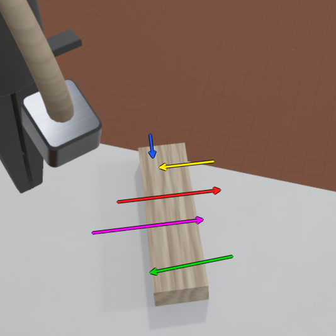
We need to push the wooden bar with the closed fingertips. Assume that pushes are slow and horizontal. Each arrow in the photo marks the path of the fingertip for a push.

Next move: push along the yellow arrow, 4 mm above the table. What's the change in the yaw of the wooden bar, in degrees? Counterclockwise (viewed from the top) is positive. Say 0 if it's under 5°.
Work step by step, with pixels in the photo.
The push goes from [213, 161] to [160, 167].
In the photo, it goes mostly left.
The center of mass is at [171, 218].
The push's line passes above the center of mass.
Pushing left, above the center of mass, turns it counterclockwise.
Answer: 19
